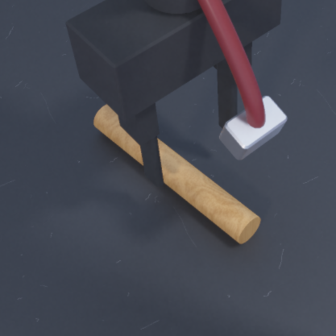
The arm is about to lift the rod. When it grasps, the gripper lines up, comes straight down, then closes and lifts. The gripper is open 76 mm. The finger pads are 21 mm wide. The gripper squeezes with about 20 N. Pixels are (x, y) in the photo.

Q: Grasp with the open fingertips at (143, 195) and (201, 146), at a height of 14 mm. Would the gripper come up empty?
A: No.
